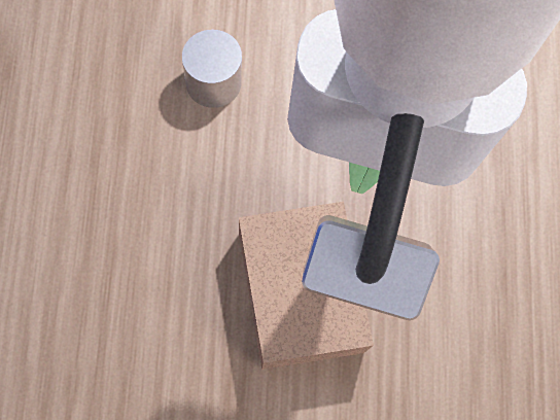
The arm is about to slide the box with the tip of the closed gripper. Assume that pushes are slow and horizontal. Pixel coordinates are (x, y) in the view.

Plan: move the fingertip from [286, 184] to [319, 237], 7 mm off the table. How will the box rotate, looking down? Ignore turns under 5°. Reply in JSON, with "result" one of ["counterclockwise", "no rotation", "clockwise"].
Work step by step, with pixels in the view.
In the view, it goes mostly down.
The center of mass is at [302, 286]. Projected to the push's height, it's at [300, 290].
The push's line passes right of the center of mass.
Pushing down, right of the center of mass, turns it clockwise.
Answer: {"result": "clockwise"}
